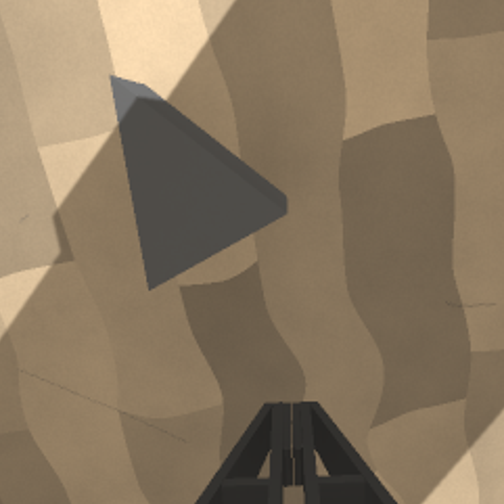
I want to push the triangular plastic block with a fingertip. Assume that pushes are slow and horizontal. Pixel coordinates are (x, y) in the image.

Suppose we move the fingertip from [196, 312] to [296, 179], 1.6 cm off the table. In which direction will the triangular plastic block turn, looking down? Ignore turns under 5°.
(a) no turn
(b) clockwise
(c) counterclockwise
c
